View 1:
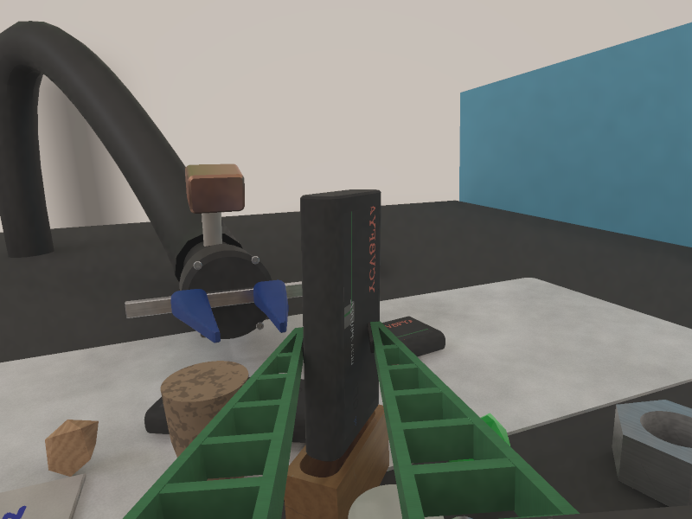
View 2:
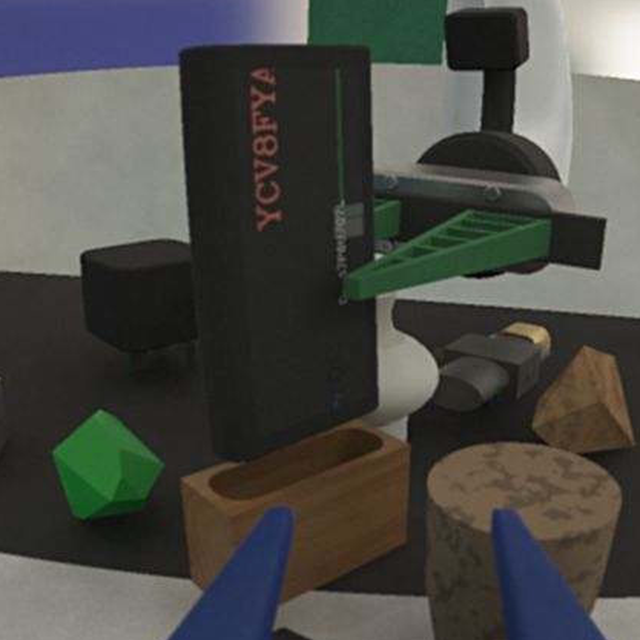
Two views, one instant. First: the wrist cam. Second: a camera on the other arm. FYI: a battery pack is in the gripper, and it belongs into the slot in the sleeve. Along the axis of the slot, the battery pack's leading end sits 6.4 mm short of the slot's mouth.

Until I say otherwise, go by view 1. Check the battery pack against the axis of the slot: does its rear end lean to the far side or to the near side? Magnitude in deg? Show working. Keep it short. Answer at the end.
If it were straight, the battery pack would be seen about 57° from end-on
It's seen about 59° from end-on
Its rear end leans 59 - 57 = 2° to the far side, so its lower end points to the near side
=> far side, 2°
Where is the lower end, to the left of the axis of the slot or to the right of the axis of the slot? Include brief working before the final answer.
Lower end at [345, 426], slot at [340, 436]
Gap along the axis ≈ 6.4 mm
Pushed straight in, it lands at [346, 441]
Its miss has a component of 5.2 px right
Scale that way ≈ 2.77 px/mm
Offset = 5.2 / 2.77 = 1.9 mm
=> right
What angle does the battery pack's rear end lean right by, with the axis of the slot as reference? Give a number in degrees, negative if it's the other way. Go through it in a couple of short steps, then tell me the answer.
Lower end at [345, 426]
50 mm back along its center line: [344, 289]
If it were straight, that would be at [338, 290]
The difference has a component of 6.5 px right
At about 3.02 px/mm, that's 6.5 / 3.02 = 2.2 mm
Its rear end leans asin(2.2 / 50) = 3° that way, so its lower end points left
=> 3
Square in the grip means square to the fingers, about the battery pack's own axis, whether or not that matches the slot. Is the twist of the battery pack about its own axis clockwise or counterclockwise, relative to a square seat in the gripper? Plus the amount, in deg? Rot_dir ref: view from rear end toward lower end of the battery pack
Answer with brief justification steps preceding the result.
Across its lower end, its midline runs from [331, 422] to [360, 429]
Square in the fingers, that would run from [329, 426] to [361, 425]
So it's rolled about 24° clockwise
=> clockwise, 24°
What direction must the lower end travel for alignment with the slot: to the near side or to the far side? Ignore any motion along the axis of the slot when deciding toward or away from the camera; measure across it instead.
far side
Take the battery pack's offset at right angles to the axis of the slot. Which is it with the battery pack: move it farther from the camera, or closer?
Move it farther from the camera, 3.5 mm.
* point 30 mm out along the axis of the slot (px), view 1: [336, 360]
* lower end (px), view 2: [299, 427]
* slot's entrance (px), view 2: [300, 461]
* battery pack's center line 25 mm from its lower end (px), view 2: [292, 320]
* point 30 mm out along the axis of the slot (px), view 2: [298, 332]
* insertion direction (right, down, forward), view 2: [-0.03, 0.95, 0.30]
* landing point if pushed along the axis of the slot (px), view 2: [299, 453]
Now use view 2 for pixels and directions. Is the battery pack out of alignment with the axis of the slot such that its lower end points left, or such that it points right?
right
